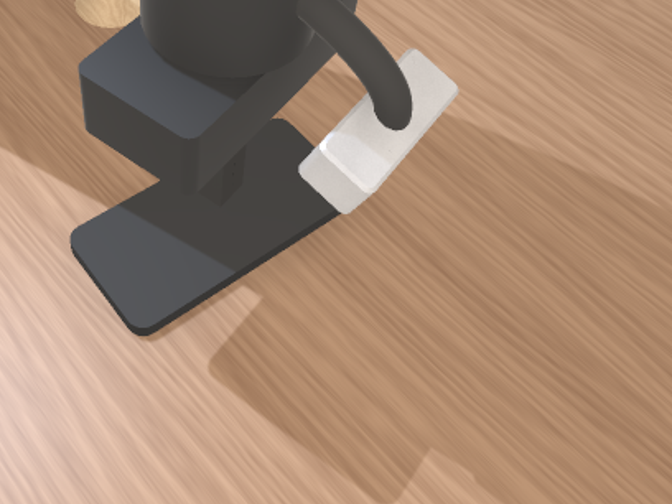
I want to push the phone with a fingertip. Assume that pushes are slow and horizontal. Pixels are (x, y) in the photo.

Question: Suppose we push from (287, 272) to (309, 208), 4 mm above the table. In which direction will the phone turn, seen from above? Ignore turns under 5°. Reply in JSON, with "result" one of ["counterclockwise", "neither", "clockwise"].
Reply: {"result": "counterclockwise"}
